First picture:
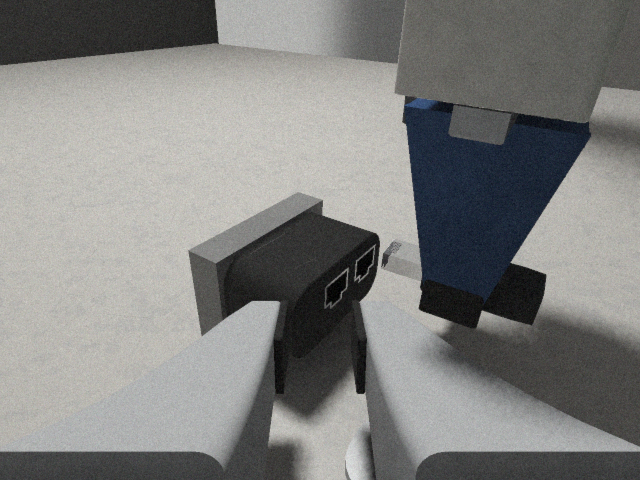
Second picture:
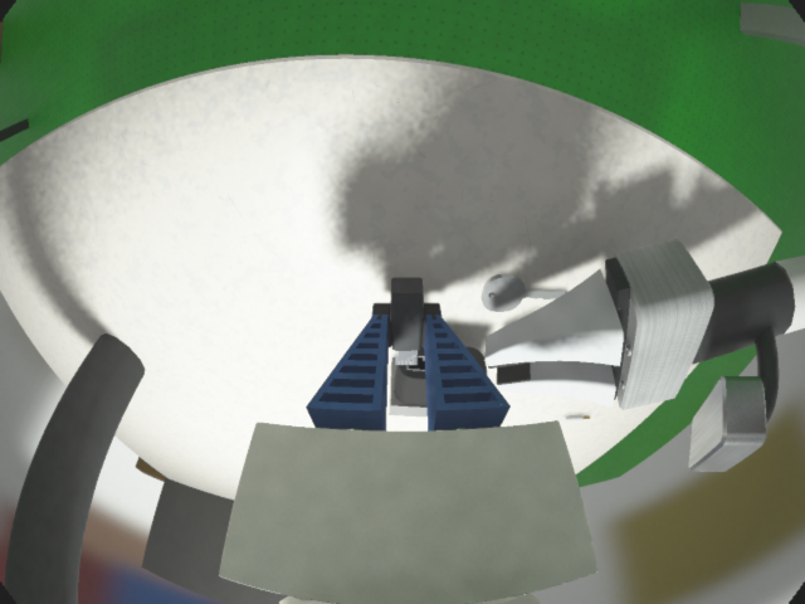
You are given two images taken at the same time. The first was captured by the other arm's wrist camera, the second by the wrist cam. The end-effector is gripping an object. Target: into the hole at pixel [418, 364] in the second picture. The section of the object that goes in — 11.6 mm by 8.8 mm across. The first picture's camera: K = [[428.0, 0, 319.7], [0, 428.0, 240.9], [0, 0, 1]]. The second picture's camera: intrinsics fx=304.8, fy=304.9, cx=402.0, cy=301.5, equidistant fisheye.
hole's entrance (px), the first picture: (364, 262)
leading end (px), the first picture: (387, 253)
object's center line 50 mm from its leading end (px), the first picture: (535, 298)
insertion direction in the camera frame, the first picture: [-0.82, -0.30, 0.48]
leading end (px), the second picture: (406, 360)
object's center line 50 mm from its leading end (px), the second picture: (407, 287)
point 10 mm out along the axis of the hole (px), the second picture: (421, 353)
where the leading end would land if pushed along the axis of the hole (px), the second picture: (405, 366)
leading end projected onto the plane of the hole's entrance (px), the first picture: (375, 249)
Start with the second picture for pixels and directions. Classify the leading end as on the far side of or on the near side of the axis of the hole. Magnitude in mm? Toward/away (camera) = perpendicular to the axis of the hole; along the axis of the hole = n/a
near side, 3 mm
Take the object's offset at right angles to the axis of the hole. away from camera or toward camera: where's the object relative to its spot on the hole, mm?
toward camera, 3 mm
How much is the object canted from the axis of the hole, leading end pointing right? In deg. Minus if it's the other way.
7.1
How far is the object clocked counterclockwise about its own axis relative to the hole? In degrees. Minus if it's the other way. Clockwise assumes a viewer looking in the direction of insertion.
0.0
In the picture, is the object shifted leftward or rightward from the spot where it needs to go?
It's shifted leftward.
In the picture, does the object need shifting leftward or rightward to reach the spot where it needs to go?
It needs shifting rightward.
